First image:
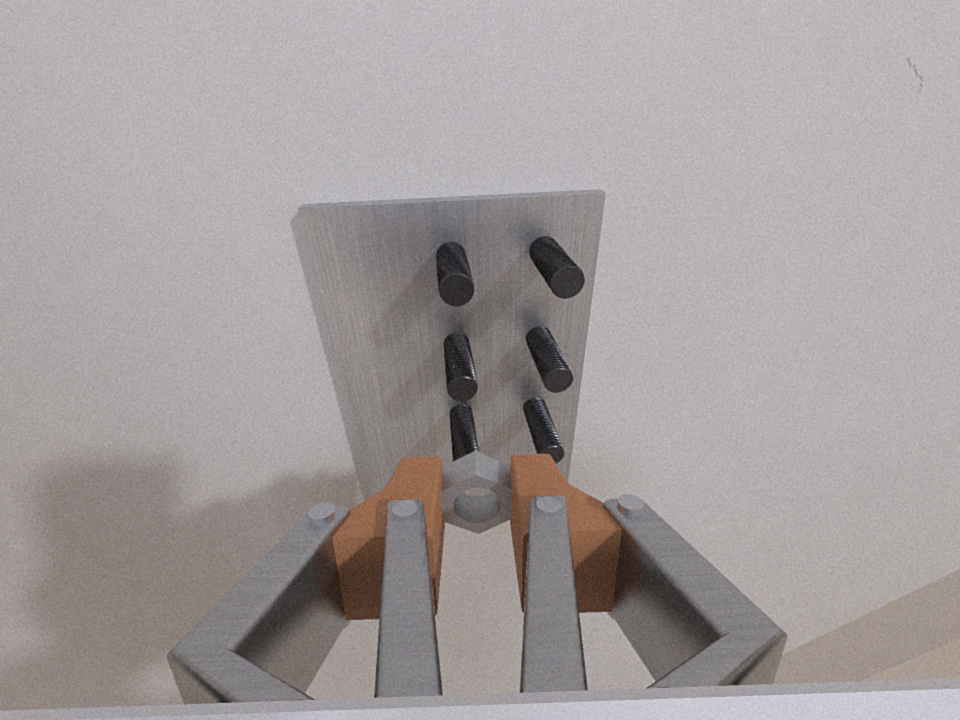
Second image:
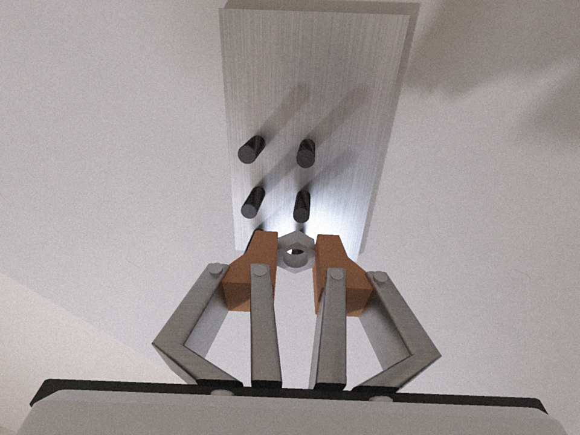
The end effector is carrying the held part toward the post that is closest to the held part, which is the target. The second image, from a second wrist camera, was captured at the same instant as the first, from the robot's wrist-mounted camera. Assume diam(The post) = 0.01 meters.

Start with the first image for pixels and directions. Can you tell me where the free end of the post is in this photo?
[462, 389]

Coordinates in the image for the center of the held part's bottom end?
[476, 479]

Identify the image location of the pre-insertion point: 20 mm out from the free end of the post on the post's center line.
[468, 433]

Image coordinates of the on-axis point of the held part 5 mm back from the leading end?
[476, 494]

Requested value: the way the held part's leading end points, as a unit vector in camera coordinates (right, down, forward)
[-0.02, -0.45, 0.89]

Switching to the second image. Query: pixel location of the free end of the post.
[301, 216]

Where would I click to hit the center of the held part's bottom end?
[295, 245]

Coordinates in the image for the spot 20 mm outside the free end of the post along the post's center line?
[298, 234]

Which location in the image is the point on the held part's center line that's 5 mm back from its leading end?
[295, 253]

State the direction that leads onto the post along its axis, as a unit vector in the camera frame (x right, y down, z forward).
[0.09, -0.47, 0.88]

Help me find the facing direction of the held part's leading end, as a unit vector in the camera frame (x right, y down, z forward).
[0.01, -0.57, 0.82]

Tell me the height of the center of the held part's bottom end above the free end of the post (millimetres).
34 mm

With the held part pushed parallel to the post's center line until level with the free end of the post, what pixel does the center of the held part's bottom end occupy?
[300, 211]

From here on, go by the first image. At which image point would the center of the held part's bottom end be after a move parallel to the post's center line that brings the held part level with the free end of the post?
[465, 396]

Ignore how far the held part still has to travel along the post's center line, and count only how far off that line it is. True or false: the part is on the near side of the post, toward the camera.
False

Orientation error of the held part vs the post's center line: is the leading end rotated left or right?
Right

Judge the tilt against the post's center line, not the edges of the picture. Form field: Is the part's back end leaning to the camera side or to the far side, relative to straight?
The back end leans 6° to the camera side.

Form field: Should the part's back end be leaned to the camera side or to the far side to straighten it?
The back end should be leaned 6° to the far side.

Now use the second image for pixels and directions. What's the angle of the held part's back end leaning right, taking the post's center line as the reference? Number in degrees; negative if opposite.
5
